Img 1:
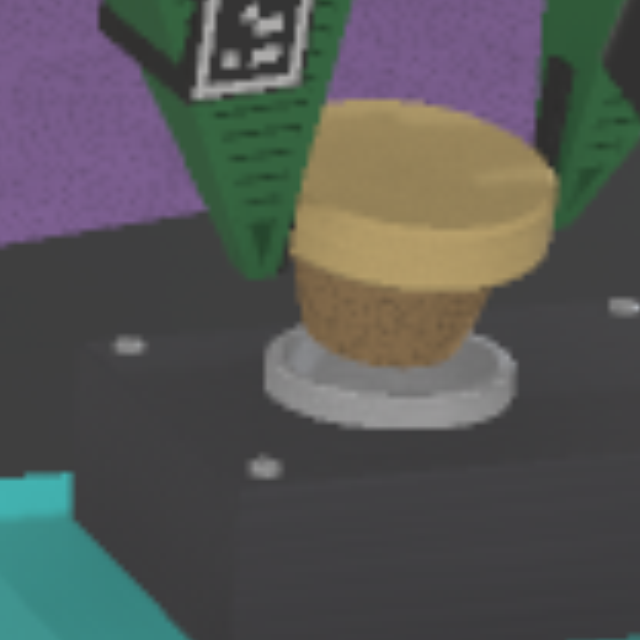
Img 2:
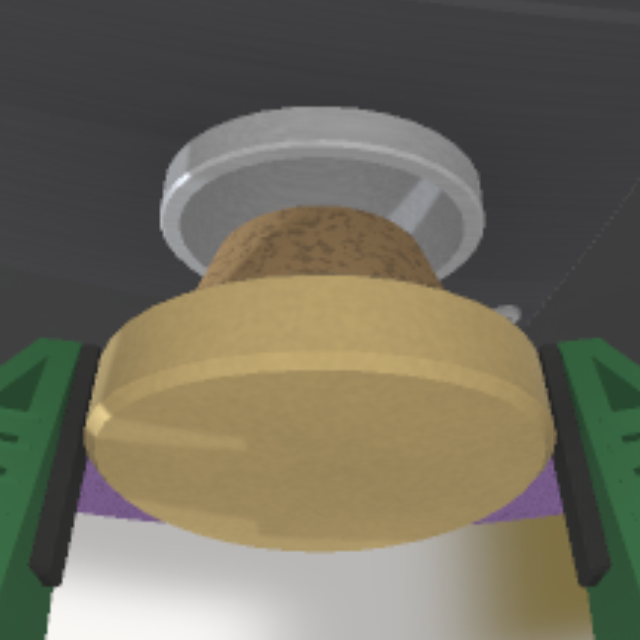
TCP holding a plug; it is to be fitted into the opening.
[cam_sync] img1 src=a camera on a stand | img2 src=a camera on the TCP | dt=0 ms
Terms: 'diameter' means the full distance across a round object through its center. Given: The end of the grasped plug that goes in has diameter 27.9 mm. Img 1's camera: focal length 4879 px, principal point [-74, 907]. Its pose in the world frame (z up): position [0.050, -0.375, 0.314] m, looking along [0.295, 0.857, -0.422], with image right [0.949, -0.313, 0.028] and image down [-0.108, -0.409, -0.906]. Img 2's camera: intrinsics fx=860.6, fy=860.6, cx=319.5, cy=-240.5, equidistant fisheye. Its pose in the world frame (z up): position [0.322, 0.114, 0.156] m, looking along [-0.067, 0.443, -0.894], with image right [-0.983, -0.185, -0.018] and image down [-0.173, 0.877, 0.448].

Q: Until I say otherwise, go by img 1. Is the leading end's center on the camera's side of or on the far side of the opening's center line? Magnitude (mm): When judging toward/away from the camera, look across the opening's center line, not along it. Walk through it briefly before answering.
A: Img 1: leading end at [382, 329], opening at [390, 356]
Img 2: leading end at [319, 274], opening at [321, 238]
Let g be the gap along the axis, d the offset away from img 1's camera, and s the offset to the right in img 1
s ≈ -1.3 mm
In img 1 it looks 3.5 mm out along the axis: 0.95 g + 0.32 d = 3.5
In img 2 it looks -0.1 mm across the axis (right is positive): -0.57 d - 0.82 s = -0.1
Solving: g = 3.0 mm, d = 2.0 mm
Answer: 2.0 mm to the far side
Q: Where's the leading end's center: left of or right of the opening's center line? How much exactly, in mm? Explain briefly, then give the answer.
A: Leading end at [382, 329], opening at [390, 356]
Gap along the axis ≈ 3.0 mm
Pushed straight in, it lands at [380, 351]
Its miss has a component of 9.7 px left
Scale that way ≈ 7.55 px/mm
Offset = 9.7 / 7.55 = 1.3 mm
Answer: 1.3 mm left
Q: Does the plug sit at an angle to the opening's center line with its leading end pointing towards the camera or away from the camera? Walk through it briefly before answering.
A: If it were straight, the plug would be seen about 72° from end-on
It's seen about 63° from end-on
Its rear end leans 72 - 63 = 9° towards the camera, so its leading end points away from the camera
Answer: away
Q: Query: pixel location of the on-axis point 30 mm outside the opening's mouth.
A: [406, 134]
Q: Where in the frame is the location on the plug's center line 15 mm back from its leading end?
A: [399, 226]
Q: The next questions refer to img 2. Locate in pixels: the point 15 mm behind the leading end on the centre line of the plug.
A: [319, 394]
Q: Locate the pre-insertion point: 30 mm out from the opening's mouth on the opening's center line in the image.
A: [315, 518]
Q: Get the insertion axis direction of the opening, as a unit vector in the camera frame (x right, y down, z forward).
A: [0.02, -0.45, 0.89]
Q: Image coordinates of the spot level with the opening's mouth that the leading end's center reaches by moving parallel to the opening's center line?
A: [320, 250]
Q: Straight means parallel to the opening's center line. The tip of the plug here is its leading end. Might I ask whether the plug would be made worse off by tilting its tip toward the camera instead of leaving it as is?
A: No
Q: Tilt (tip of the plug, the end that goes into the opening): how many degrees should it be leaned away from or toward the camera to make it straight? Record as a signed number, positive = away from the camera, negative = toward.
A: -10°
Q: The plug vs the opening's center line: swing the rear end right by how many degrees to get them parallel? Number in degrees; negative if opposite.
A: -1
